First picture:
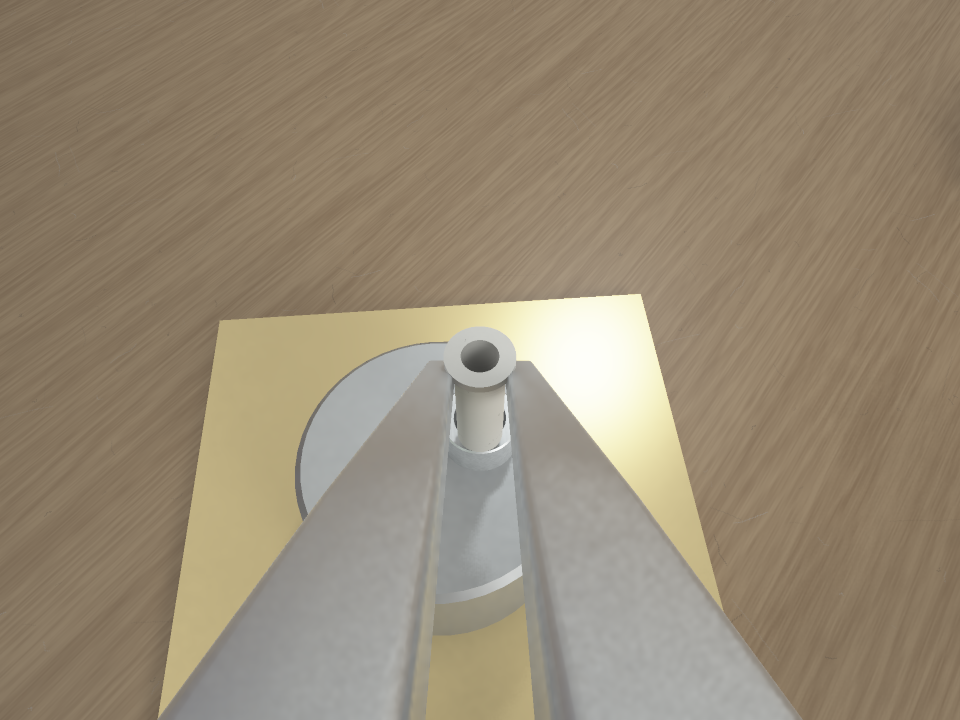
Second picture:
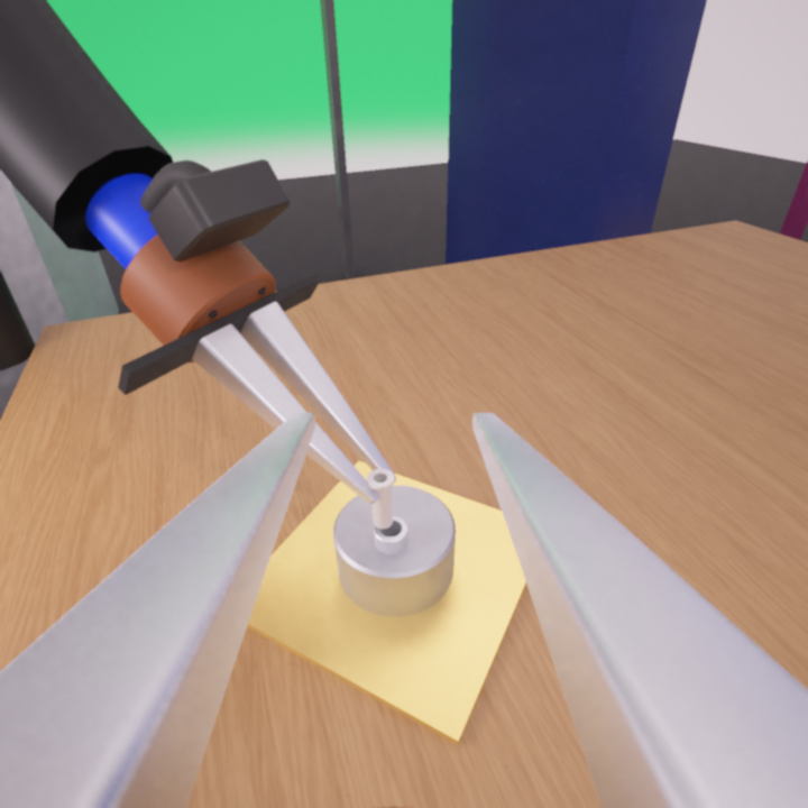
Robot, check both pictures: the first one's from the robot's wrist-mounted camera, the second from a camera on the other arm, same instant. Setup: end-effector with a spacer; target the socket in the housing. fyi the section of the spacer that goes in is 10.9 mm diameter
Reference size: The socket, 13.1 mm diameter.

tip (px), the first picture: (479, 431)
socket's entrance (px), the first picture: (479, 417)
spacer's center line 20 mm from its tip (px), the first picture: (479, 389)
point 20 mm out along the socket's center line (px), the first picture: (479, 375)
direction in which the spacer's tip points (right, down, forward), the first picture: [0.00, 0.54, 0.84]
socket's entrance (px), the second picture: (390, 528)
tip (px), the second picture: (383, 521)
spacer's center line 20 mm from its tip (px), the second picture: (381, 496)
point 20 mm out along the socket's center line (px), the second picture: (389, 503)
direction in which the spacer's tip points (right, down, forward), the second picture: [0.03, 0.82, 0.57]
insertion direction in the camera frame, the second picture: [0.03, 0.82, 0.57]
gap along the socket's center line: 0.0025 m
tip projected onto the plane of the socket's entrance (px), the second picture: (383, 524)
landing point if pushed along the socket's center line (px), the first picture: (479, 436)
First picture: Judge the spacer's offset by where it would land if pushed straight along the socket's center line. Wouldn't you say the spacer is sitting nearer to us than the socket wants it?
Yes
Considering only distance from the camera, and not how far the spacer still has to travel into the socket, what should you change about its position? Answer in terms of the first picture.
Move it farther from the camera
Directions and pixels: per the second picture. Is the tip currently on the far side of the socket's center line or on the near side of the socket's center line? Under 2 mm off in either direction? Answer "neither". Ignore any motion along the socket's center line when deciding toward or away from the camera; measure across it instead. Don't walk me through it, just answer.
far side
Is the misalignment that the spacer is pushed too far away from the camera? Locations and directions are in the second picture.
Yes
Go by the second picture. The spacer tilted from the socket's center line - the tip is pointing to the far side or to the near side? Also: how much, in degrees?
0 degrees
